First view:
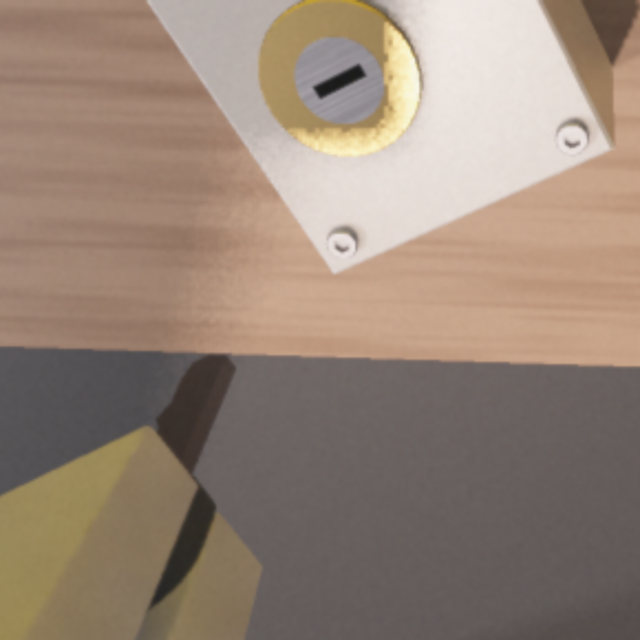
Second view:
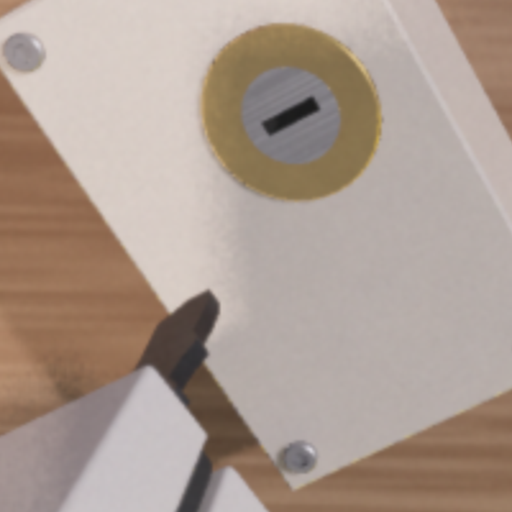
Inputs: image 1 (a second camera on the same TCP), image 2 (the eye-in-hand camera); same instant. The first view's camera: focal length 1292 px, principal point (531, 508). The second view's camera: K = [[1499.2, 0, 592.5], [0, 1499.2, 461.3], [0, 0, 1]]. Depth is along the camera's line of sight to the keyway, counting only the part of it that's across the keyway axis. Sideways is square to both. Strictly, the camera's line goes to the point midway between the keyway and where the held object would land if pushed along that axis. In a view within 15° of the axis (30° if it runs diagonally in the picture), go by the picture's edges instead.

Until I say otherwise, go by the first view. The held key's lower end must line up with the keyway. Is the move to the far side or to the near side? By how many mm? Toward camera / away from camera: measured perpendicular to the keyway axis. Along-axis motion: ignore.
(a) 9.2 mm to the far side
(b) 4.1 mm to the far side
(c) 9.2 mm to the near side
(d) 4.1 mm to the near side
d

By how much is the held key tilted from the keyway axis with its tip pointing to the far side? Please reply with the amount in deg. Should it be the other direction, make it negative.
6
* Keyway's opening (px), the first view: (339, 81)
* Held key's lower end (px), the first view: (206, 364)
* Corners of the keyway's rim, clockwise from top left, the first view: (311, 86), (359, 62), (367, 75), (320, 99)
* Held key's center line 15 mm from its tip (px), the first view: (177, 429)
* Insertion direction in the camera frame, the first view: [0.04, -0.66, 0.75]
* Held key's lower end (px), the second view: (204, 300)
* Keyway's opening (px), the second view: (290, 116)
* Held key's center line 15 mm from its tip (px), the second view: (169, 376)
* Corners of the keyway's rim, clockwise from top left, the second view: (260, 122), (312, 95), (321, 109), (269, 136)
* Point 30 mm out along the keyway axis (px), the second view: (252, 178)
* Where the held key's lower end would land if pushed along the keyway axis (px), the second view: (320, 100)
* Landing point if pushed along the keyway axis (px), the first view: (313, 94)
